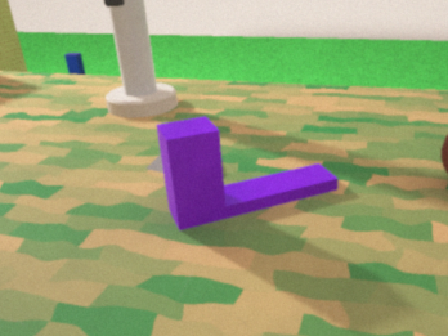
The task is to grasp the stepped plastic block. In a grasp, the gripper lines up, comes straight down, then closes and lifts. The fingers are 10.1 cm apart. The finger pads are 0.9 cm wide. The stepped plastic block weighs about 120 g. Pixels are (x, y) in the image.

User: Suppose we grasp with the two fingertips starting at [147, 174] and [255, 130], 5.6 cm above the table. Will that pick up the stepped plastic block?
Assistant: Yes
